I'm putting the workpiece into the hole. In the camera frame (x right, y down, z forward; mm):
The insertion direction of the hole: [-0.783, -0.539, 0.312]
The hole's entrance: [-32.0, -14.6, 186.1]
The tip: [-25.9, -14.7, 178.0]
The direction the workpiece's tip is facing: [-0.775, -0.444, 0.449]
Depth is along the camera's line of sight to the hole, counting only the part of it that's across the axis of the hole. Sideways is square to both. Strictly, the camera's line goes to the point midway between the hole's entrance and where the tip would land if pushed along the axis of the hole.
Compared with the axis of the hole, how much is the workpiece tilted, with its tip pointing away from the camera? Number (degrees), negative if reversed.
9

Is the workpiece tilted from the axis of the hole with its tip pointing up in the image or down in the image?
down

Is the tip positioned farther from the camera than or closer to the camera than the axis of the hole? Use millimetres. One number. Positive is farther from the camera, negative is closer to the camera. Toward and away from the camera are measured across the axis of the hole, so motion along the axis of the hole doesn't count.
-6.2

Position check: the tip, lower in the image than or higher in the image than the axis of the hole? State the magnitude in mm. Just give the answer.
higher, 3.3 mm
